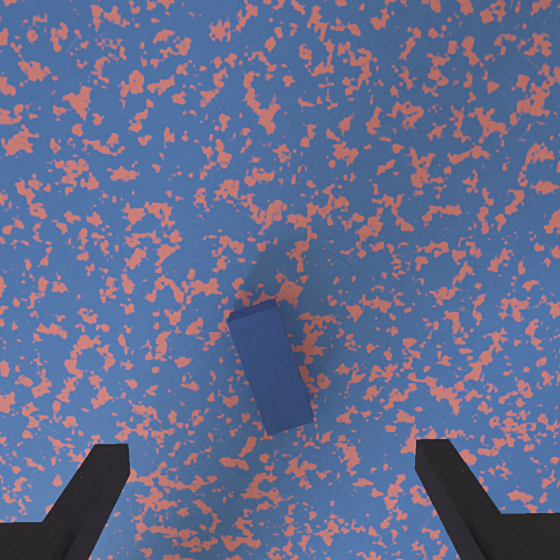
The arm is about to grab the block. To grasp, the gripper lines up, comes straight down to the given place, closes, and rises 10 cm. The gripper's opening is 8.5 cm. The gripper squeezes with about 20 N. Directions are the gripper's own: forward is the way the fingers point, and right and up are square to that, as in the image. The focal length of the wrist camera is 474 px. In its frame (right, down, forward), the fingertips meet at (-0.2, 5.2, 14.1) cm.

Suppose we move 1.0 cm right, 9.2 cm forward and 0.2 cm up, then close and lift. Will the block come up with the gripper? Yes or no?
Yes

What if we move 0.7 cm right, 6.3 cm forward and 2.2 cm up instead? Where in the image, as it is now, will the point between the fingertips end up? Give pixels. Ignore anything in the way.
(288, 324)

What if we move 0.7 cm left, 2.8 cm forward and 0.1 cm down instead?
(252, 415)

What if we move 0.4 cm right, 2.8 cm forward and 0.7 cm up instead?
(282, 393)

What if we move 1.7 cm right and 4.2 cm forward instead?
(315, 393)

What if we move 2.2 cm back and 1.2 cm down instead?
(273, 545)

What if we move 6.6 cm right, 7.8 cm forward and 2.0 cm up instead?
(416, 317)
